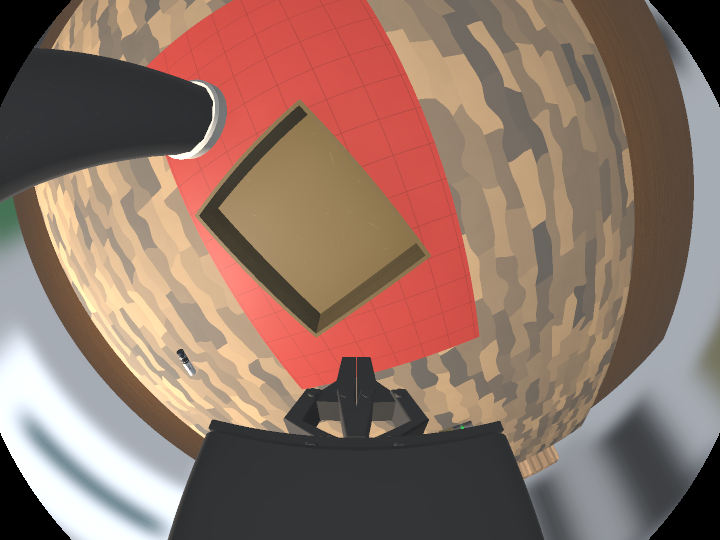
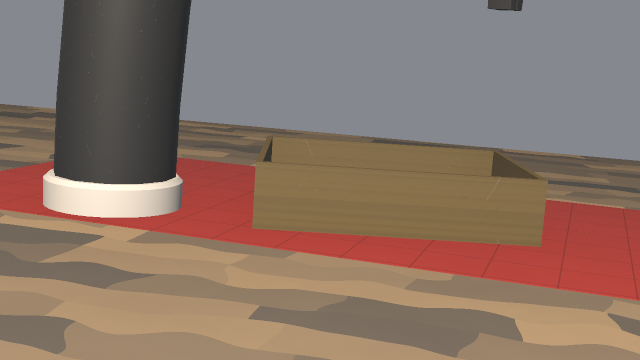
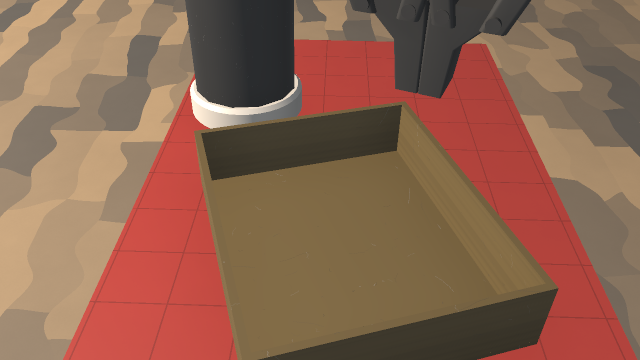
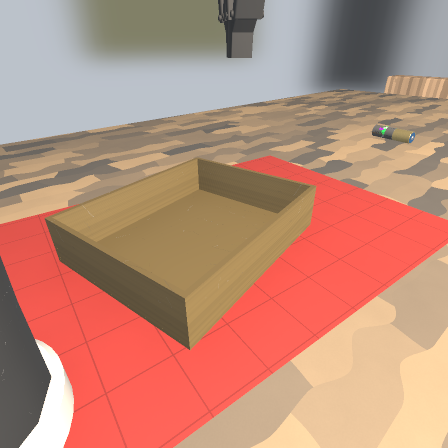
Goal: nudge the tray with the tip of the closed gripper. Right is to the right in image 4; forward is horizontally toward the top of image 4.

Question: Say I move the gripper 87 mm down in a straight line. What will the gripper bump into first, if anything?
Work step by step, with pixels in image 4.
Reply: Path of the gripper's tip: (238, 57) to (237, 159)
Height above the table: 145 mm to 57 mm
Nothing is in the way.
Answer: Nothing
